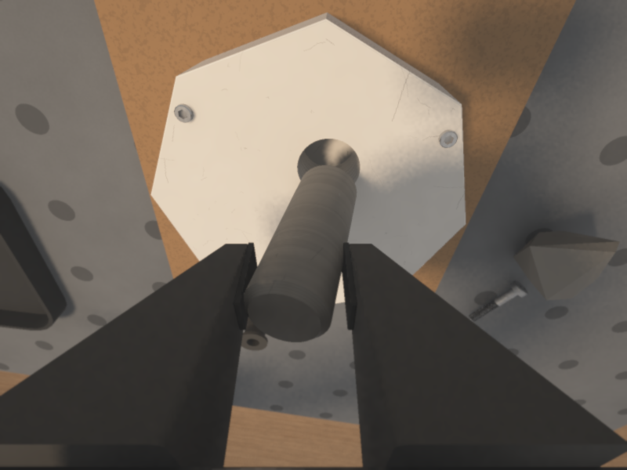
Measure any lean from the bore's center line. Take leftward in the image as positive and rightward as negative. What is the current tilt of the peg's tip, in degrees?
-9°
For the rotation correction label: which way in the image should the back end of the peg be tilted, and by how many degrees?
Right, 9°
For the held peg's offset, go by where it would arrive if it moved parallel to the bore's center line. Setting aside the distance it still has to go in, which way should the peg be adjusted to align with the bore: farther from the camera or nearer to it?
Nearer
